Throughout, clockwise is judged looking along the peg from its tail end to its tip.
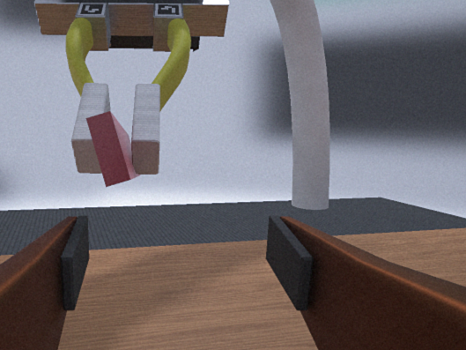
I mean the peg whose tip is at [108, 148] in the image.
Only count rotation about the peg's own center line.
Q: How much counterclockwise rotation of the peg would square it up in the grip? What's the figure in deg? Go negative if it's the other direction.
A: 18

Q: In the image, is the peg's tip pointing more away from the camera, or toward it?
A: Toward
